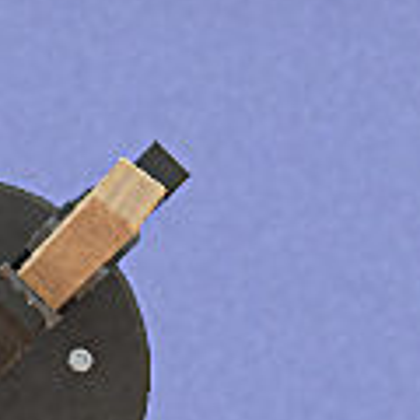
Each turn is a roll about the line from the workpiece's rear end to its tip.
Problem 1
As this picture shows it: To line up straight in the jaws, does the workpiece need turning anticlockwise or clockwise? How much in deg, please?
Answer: clockwise, 9°
